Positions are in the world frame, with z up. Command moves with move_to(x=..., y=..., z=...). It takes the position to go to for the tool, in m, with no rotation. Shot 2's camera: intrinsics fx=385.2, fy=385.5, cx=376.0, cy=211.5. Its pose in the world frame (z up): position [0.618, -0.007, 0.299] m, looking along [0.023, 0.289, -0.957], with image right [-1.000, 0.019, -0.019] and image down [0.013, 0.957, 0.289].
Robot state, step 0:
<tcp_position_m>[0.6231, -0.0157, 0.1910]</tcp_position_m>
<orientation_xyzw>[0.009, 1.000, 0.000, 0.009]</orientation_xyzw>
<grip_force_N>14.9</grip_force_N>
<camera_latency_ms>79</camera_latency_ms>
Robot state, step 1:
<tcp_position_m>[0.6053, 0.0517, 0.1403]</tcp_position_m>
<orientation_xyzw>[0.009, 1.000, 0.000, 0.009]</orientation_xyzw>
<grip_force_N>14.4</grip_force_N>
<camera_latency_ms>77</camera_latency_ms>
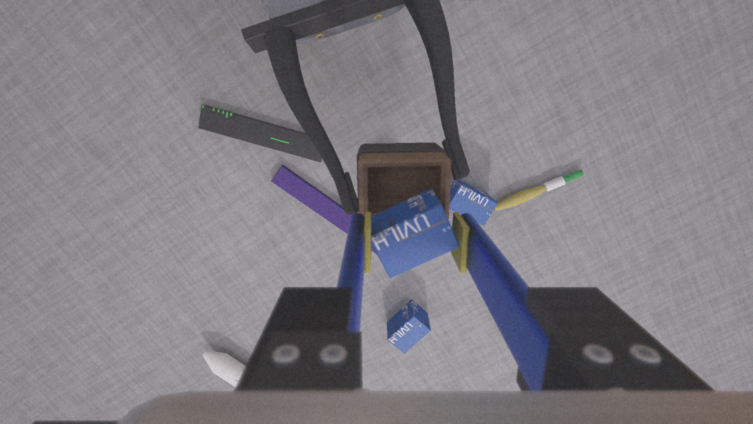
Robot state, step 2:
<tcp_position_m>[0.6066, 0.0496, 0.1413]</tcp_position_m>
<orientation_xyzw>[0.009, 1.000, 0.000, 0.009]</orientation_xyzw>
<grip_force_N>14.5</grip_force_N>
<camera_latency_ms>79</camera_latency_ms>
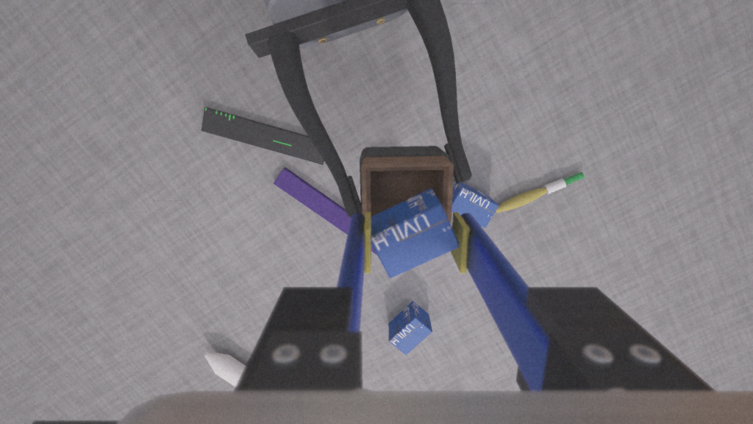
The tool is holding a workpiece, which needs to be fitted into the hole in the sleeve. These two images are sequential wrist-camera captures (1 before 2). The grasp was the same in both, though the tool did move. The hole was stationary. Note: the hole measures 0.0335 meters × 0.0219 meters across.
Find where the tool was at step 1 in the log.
[0.6053, 0.0517, 0.1403]
